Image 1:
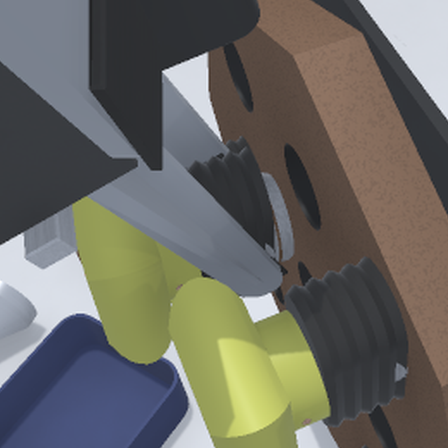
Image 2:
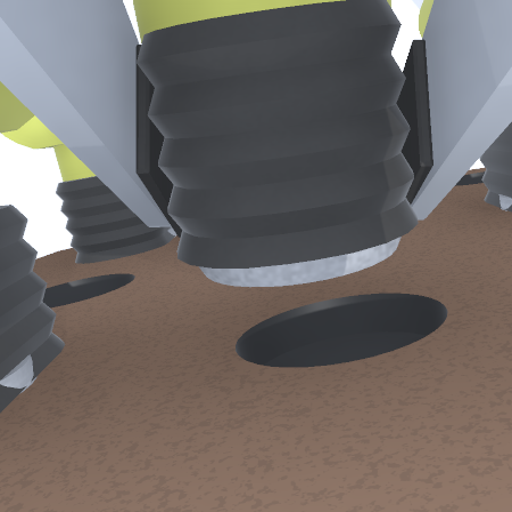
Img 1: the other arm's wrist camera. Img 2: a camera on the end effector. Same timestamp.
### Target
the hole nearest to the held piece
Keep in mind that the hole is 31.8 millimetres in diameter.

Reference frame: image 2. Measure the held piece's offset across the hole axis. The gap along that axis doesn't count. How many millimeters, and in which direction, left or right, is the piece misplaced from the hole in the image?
4 mm, left
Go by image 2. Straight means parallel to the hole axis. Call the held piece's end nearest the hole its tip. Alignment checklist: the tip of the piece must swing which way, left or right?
right
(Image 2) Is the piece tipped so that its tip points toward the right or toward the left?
Its tip points toward the left.
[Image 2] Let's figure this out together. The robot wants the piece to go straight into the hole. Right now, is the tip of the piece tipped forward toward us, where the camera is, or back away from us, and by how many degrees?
Back away from us, 4 degrees.
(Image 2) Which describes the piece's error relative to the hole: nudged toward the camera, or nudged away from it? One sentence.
It's nudged away from the camera.
